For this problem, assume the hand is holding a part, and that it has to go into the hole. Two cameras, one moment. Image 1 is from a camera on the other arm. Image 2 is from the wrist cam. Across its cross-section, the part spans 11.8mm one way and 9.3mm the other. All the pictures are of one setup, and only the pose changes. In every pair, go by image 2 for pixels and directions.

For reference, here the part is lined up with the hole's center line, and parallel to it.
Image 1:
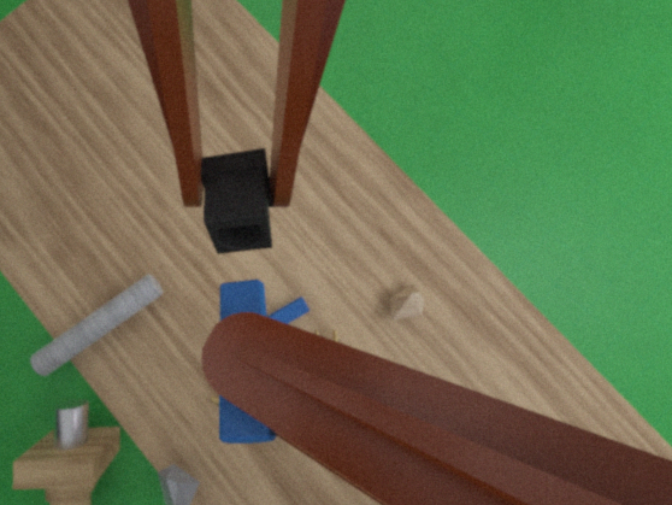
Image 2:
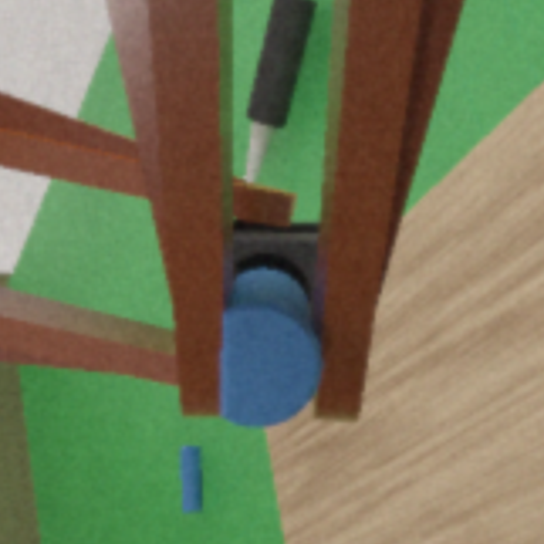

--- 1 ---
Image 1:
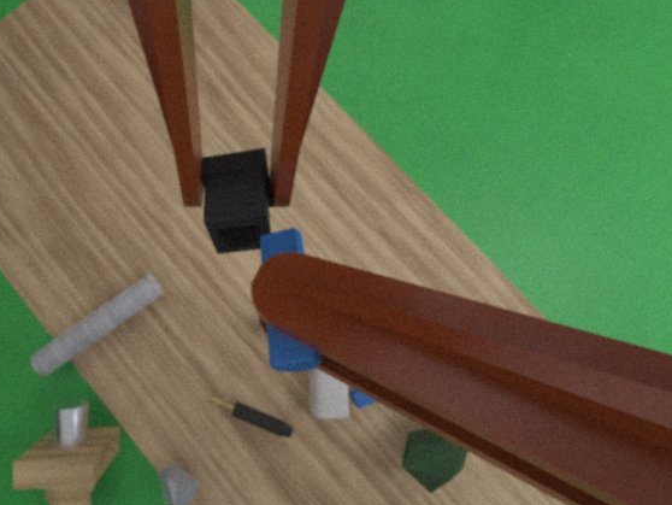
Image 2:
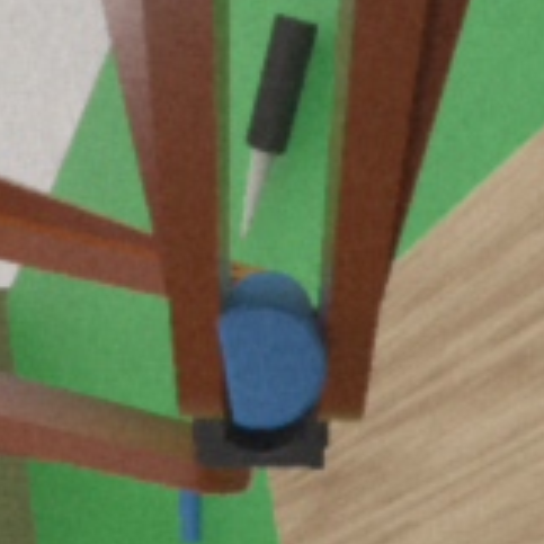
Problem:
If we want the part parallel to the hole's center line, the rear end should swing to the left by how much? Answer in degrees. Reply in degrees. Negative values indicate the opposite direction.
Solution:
-0.1
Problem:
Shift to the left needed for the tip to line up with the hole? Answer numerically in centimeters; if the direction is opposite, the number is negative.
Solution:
0.1
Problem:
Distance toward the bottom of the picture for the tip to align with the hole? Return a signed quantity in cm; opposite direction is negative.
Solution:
1.2
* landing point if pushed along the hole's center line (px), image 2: (267, 315)

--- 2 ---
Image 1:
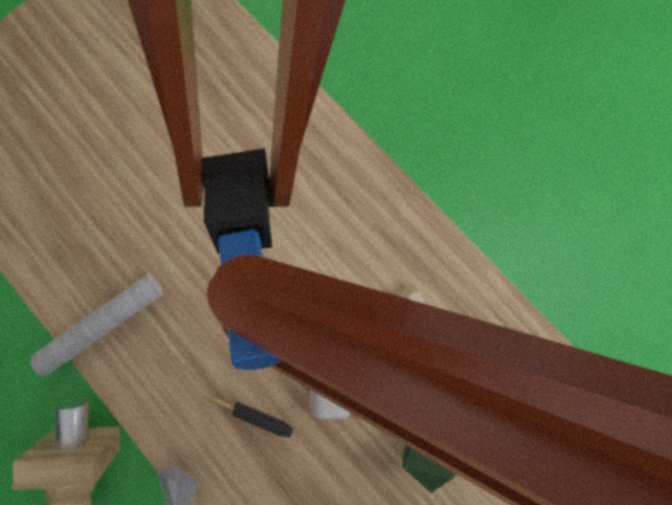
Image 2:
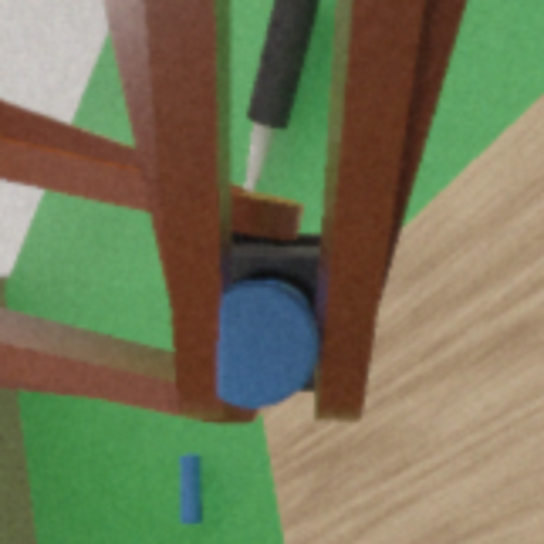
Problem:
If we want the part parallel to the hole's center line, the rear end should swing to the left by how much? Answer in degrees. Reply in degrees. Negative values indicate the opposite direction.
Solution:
-1.8
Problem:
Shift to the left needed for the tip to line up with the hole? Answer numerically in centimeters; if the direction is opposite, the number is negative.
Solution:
0.0
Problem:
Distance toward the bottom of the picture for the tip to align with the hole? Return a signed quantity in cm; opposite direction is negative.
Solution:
0.0
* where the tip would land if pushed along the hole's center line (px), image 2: (269, 327)
